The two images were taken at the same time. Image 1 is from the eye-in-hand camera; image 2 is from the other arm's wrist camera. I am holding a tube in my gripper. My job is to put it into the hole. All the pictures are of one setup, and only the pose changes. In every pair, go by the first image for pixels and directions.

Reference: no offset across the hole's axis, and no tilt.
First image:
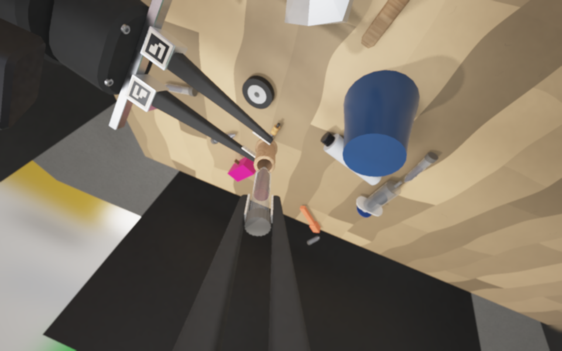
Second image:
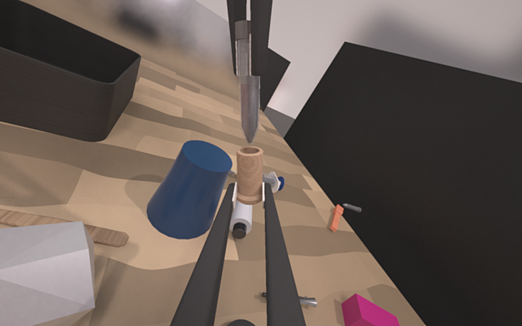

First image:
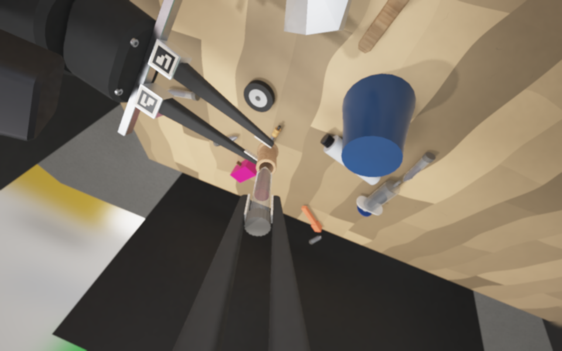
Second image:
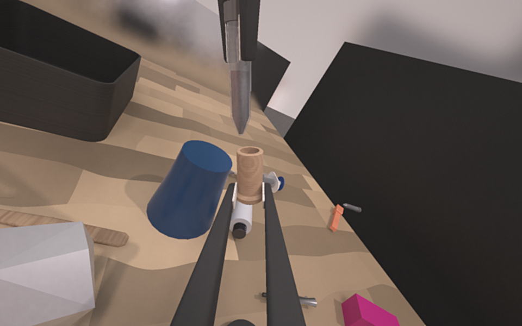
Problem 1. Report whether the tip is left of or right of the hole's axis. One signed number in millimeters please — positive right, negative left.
-0.7

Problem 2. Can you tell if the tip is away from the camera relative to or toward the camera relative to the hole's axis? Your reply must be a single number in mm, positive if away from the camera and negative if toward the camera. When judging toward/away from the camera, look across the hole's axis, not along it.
-5.2

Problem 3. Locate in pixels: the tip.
[265, 168]

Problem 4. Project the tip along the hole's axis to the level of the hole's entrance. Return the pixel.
[265, 161]

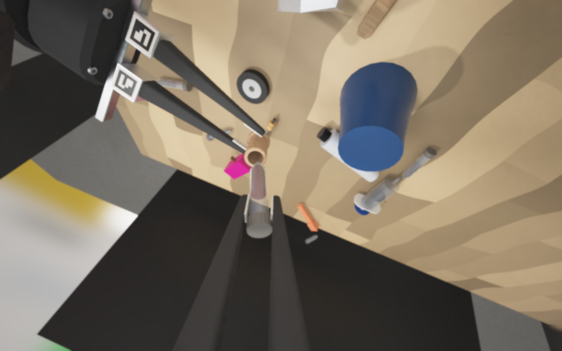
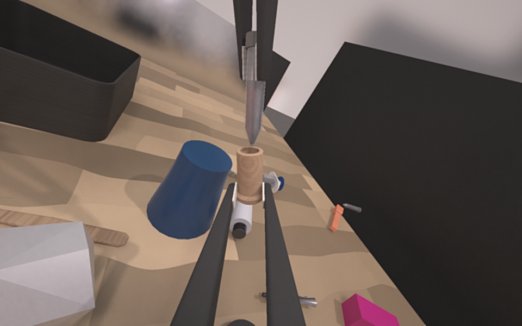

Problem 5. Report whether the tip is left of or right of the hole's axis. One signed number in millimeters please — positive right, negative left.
2.1

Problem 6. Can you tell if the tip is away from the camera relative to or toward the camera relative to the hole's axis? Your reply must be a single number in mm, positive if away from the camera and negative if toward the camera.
2.0

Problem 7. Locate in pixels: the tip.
[257, 162]

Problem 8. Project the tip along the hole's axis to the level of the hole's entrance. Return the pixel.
[258, 161]

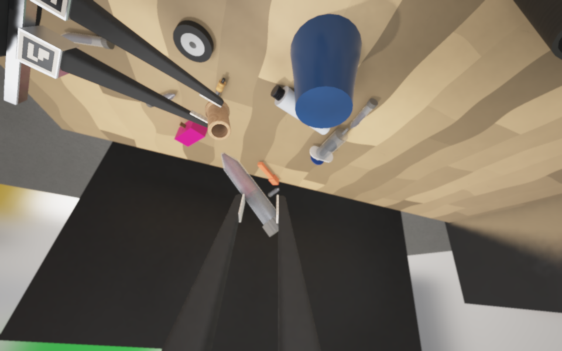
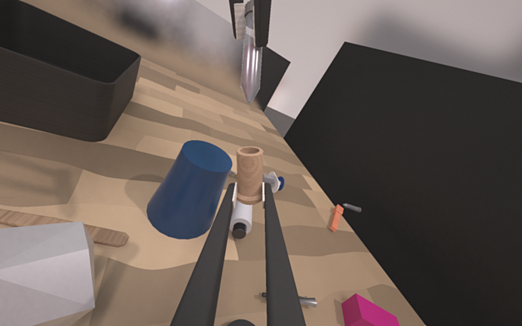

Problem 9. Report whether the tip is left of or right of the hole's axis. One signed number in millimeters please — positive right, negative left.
0.3

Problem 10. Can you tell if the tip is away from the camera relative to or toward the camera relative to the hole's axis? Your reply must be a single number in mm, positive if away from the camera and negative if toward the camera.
-0.2

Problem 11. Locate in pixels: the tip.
[222, 153]

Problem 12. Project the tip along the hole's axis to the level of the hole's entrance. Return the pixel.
[220, 130]

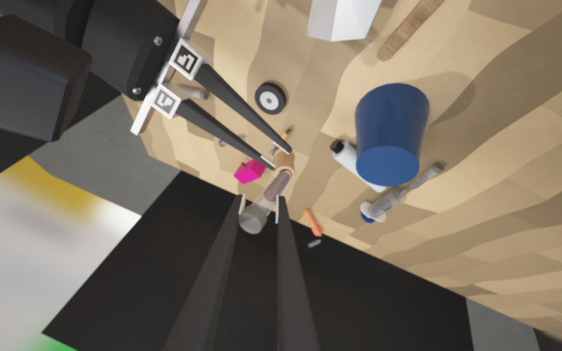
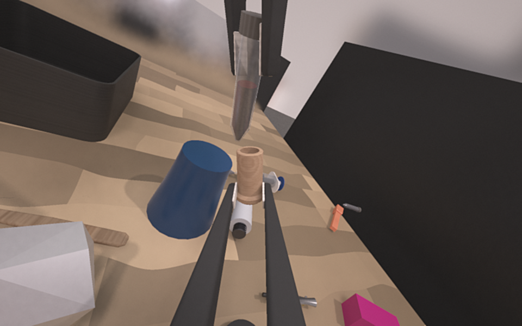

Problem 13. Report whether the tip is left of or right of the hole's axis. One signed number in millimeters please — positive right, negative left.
2.3

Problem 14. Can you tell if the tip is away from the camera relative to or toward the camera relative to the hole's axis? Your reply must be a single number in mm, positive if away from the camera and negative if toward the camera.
-6.1

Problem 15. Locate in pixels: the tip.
[288, 172]

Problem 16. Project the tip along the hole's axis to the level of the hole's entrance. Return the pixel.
[287, 167]

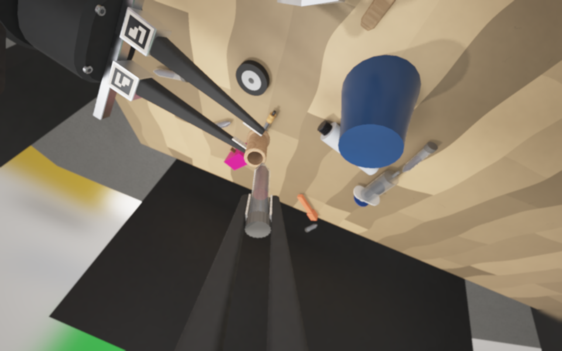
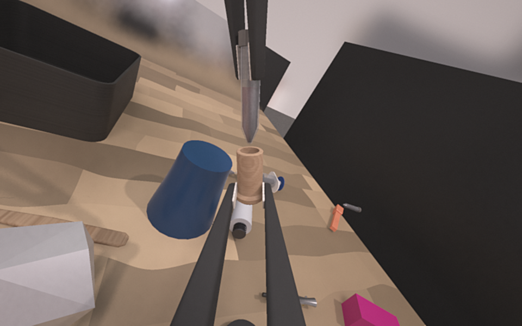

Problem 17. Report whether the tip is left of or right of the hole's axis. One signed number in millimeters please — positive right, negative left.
5.6

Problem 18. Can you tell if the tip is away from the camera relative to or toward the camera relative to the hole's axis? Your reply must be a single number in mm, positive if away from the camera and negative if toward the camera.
2.2

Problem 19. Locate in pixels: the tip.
[263, 163]

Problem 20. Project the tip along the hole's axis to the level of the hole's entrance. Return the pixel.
[263, 162]
